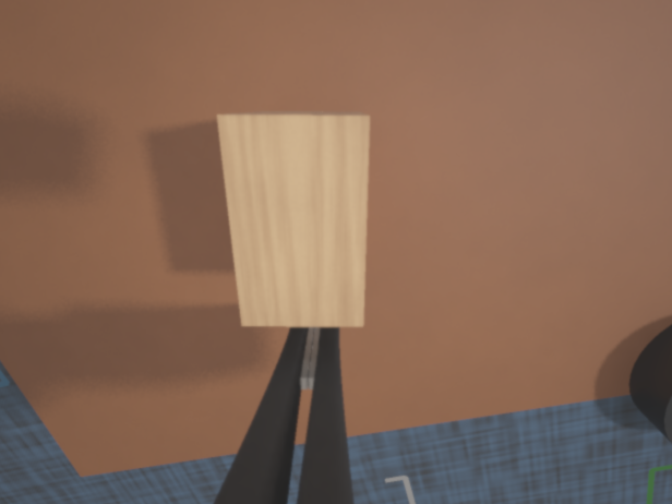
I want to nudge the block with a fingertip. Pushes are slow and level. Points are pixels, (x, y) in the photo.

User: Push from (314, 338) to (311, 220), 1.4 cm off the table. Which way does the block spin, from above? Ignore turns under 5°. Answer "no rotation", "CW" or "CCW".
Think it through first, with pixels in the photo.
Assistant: In the photo, it goes mostly up.
The center of mass is at (308, 205). Projected to the push's height, it's at (311, 197).
The push's line passes through the center of mass.
Pushing up, through the center of mass, slides it with almost no turn.
Answer: no rotation
